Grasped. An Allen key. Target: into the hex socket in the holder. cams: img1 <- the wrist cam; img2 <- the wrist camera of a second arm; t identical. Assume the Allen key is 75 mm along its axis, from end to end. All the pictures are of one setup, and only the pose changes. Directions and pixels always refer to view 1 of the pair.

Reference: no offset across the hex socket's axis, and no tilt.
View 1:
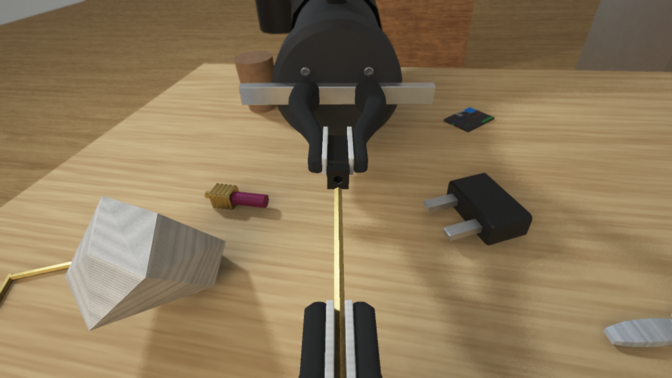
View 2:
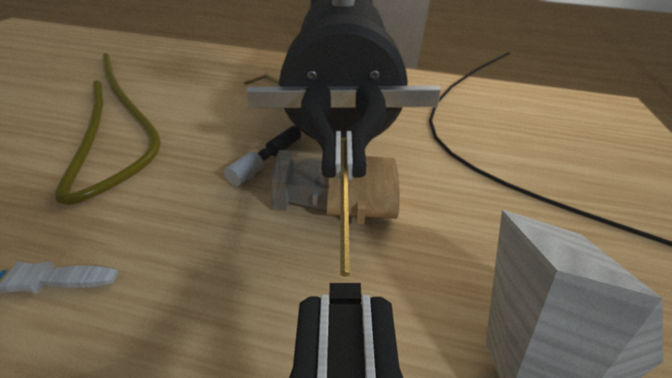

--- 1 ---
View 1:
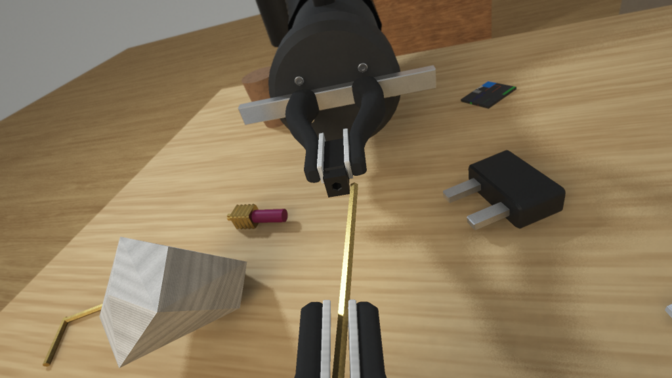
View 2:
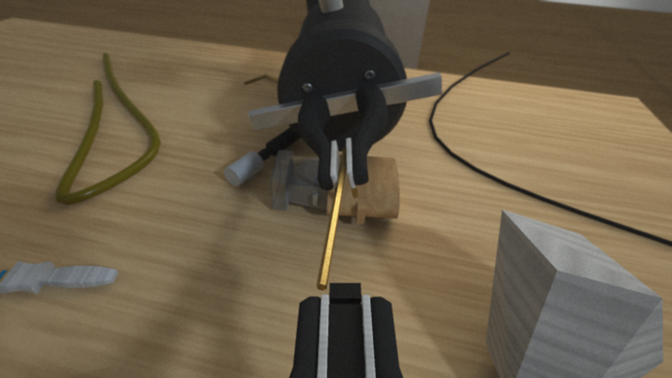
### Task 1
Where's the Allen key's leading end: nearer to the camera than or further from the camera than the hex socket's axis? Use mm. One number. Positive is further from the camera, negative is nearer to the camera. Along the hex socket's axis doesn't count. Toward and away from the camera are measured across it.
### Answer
-1.4
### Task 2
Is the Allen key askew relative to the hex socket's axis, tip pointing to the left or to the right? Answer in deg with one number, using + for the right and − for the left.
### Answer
5.7
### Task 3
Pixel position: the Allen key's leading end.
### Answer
[354, 185]
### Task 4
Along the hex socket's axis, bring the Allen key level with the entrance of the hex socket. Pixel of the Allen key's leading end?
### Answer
[354, 183]

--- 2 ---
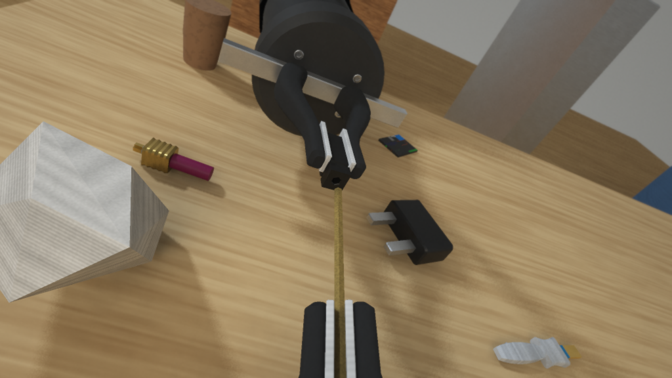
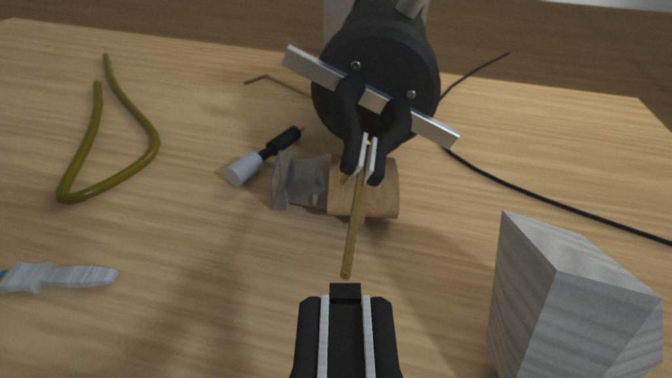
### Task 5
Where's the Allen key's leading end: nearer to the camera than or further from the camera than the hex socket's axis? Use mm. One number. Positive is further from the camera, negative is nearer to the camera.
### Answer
0.1
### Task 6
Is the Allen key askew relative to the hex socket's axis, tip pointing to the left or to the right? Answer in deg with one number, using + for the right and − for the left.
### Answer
6.7
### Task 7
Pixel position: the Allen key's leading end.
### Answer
[338, 190]
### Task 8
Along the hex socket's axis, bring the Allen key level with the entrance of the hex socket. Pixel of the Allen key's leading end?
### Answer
[336, 181]

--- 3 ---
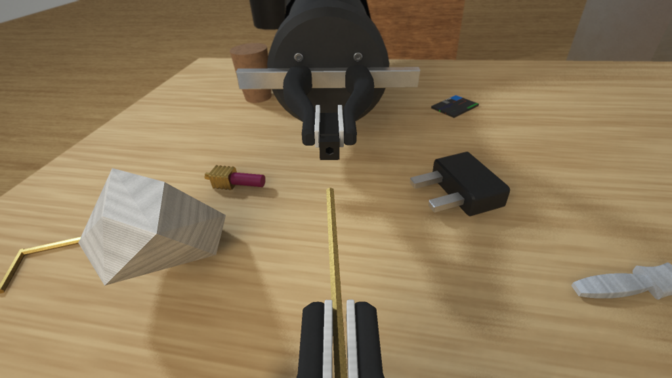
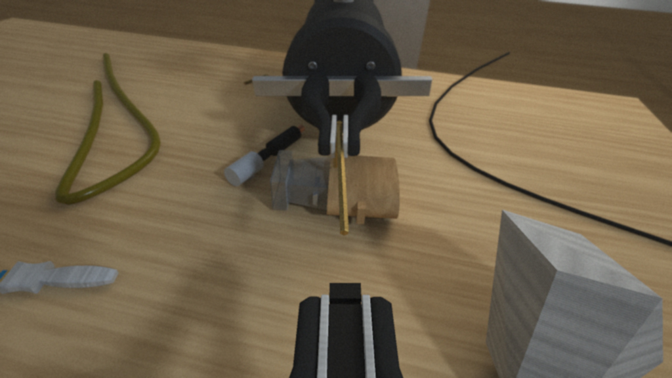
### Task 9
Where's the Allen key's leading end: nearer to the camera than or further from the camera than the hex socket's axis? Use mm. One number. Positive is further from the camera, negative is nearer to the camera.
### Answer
1.7
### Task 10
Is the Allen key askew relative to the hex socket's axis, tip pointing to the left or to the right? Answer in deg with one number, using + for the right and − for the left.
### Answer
-1.7
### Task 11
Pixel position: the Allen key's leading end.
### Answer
[330, 190]
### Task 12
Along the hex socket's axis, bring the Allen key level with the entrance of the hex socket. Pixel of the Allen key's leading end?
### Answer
[329, 154]
